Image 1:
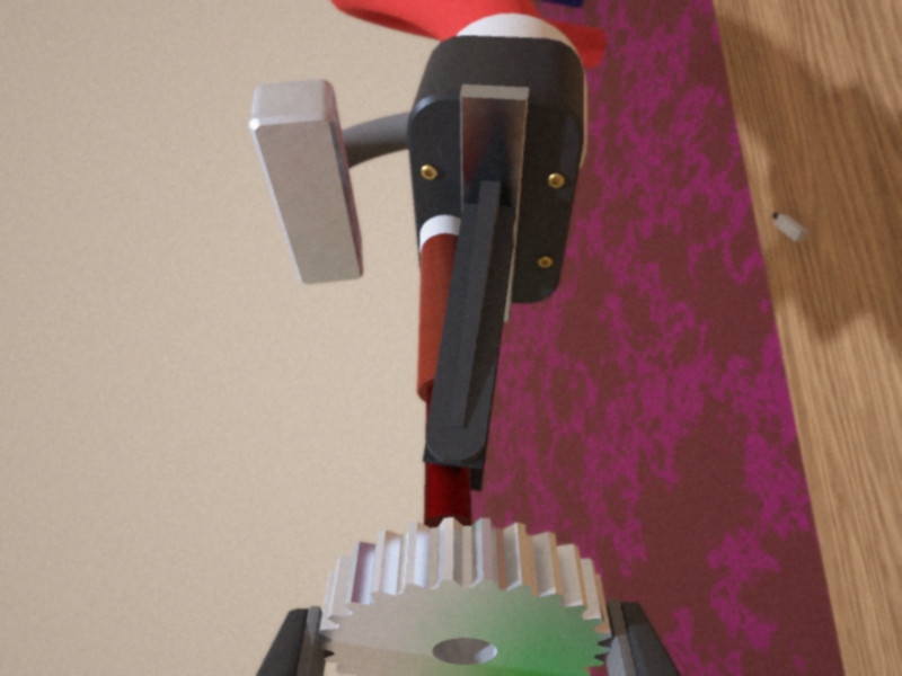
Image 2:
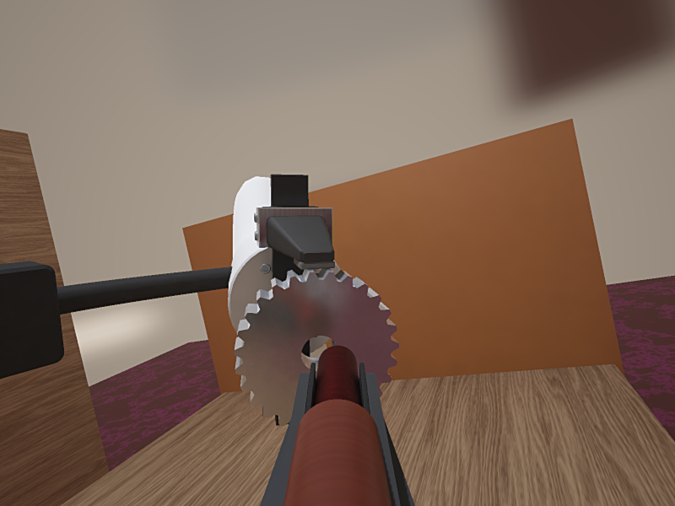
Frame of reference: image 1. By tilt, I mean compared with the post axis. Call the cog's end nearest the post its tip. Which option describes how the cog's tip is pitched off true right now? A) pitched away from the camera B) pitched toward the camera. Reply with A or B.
A

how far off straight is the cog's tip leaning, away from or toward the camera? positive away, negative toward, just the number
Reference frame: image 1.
+11°

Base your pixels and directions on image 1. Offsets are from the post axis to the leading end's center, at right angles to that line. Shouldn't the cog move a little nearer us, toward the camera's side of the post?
No

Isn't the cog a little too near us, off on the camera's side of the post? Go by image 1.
Yes

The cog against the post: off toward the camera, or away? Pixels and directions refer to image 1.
toward the camera

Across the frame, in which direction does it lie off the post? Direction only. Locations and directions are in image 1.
right
